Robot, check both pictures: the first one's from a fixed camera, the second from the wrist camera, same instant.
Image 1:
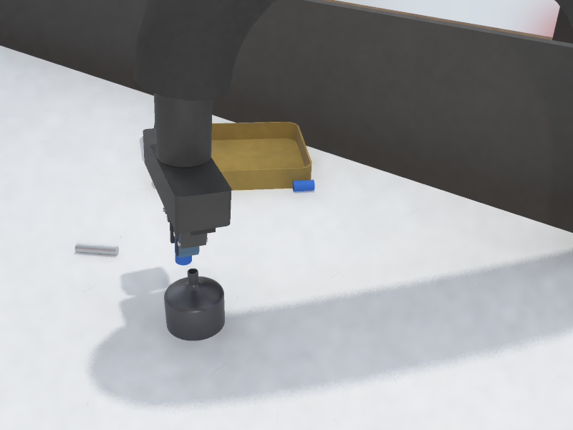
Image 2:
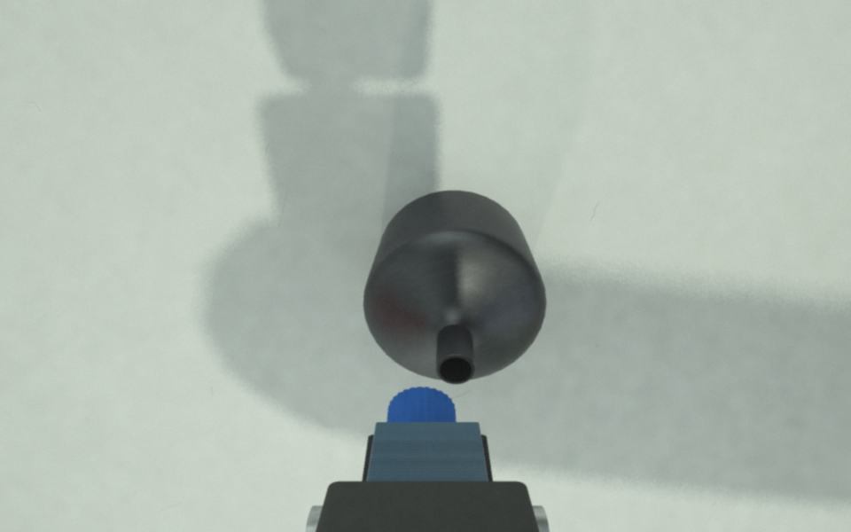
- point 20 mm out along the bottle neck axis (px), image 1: [191, 253]
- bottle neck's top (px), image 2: [455, 370]
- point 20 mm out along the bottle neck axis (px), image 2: [457, 435]
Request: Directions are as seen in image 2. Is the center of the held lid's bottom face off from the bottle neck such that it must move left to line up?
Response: no
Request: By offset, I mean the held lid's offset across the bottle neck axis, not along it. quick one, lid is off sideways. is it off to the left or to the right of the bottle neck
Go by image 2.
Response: to the left
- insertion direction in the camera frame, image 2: [0.04, -0.46, 0.89]
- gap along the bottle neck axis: 13.8 mm
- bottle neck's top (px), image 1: [192, 271]
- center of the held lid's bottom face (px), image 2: [421, 410]
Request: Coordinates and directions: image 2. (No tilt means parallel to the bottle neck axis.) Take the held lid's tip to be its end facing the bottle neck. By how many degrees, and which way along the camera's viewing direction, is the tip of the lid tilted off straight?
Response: 3° toward the camera
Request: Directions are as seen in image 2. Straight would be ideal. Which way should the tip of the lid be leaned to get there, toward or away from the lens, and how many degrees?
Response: Away from the lens, 3°
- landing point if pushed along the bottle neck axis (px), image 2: [424, 368]
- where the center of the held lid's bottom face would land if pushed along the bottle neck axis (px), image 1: [184, 272]
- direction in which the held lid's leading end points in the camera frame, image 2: [0.00, -0.51, 0.86]
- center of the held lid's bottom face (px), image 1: [183, 260]
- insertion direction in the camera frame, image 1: [-0.02, 0.87, 0.50]
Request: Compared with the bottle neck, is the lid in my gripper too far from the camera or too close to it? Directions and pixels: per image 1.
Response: It's too close to the camera.
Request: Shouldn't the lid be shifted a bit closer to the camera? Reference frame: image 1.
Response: No
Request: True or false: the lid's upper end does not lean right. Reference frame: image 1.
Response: false
